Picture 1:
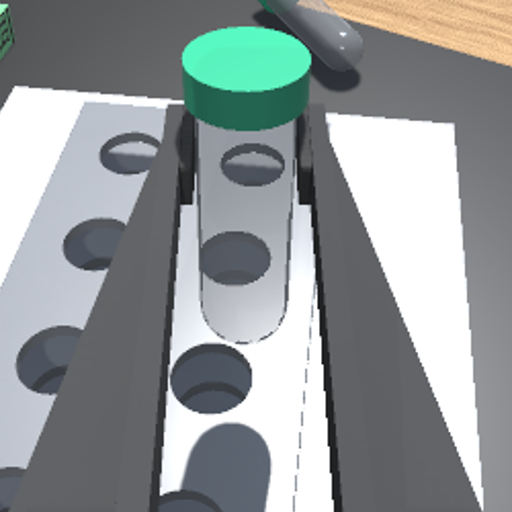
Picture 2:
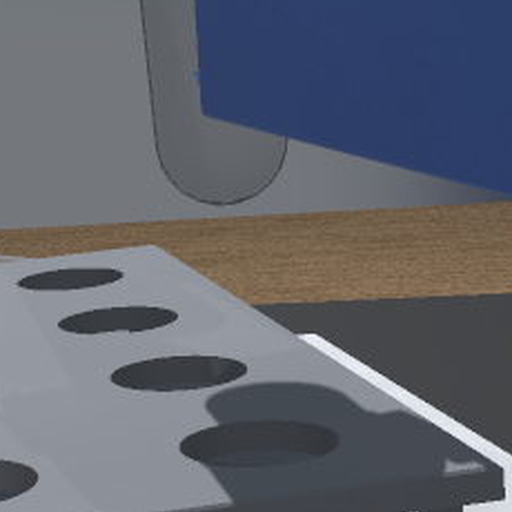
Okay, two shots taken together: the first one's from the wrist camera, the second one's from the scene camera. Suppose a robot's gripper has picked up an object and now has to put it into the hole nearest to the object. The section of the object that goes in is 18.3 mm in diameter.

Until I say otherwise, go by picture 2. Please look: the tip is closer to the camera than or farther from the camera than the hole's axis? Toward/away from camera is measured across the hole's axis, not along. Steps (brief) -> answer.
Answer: Picture 2: tip at (228, 204), hole at (178, 372)
Picture 1: tip at (243, 329), hole at (211, 377)
Let g be the gap along the axis, d the offset away from picture 2's camera, and s the offset to the right in picture 2
s ≈ 8.6 mm
In picture 2 it looks 22.8 mm out along the axis: 0.97 g + 0.25 d = 22.8
In picture 1 it looks 9.4 mm out along the axis: 0.56 g + 0.74 d - 0.37 s = 9.4
Solving: g = 23.8 mm, d = -1.0 mm
Final answer: Closer
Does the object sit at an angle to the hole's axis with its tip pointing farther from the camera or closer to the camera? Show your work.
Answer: If it were straight, the object would be seen about 80° from end-on
It's seen about 85° from end-on
Its top leans 85 - 80 = 5° farther from the camera, so its tip points closer to the camera
Final answer: Closer
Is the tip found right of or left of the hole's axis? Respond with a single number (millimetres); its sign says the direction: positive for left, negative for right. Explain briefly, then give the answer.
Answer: Tip at (228, 204), hole at (178, 372)
Gap along the axis ≈ 23.9 mm
Pushed straight in, it lands at (240, 370)
Its miss has a component of 61.7 px right
Scale that way ≈ 7.14 px/mm
Offset = 61.7 / 7.14 = 8.6 mm
Final answer: -8.6
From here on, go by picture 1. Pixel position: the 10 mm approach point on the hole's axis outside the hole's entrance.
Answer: (210, 351)
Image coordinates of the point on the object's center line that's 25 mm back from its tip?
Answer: (244, 241)
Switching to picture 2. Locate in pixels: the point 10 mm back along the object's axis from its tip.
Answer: (220, 132)
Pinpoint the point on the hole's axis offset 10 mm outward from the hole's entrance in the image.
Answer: (173, 304)
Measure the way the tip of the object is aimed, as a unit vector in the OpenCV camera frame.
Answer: [0.12, 0.99, 0.07]
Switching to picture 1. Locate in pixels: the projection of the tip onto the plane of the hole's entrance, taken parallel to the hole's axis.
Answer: (243, 393)
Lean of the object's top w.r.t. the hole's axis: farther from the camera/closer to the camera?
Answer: Farther
